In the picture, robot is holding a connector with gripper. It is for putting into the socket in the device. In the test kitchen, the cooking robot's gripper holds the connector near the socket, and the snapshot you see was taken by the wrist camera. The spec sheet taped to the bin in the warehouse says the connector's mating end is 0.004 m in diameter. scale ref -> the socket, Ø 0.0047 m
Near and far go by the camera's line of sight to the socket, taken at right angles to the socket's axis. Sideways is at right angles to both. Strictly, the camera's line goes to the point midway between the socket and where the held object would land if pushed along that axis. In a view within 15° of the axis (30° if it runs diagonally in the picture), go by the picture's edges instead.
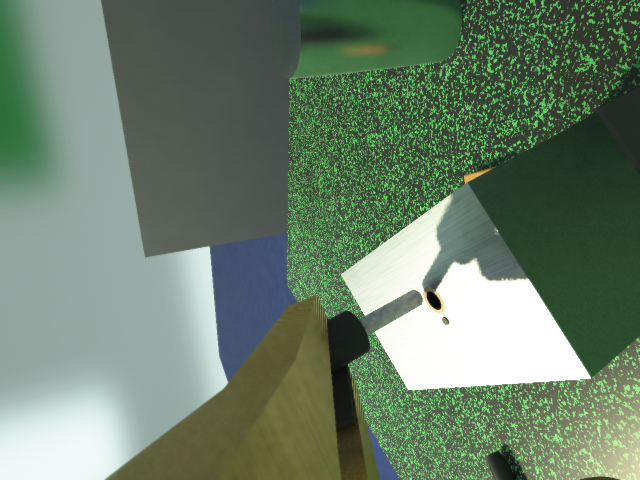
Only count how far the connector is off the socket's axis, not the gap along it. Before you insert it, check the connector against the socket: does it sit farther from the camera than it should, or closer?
Farther
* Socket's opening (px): (433, 300)
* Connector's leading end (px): (418, 296)
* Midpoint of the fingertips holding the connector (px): (324, 345)
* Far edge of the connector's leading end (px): (415, 298)
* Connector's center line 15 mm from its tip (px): (366, 325)
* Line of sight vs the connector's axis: 59 degrees
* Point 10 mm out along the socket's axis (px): (400, 322)
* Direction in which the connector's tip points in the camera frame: [0.83, -0.38, 0.42]
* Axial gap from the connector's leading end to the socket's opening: 2 mm
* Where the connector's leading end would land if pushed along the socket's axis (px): (424, 292)
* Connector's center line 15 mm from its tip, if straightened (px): (367, 328)
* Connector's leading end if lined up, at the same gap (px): (427, 304)
